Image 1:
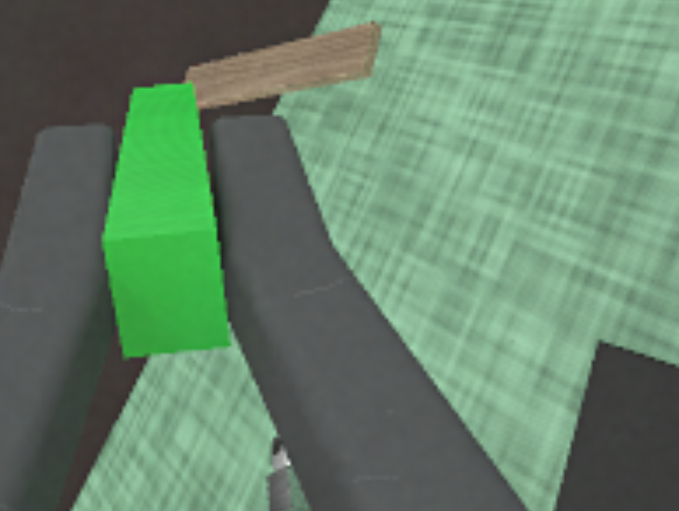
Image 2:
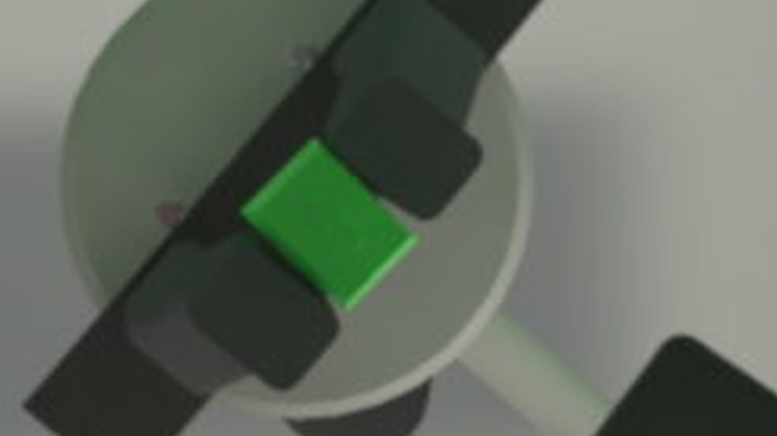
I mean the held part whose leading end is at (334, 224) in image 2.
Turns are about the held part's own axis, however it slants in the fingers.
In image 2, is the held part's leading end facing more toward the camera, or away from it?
Toward
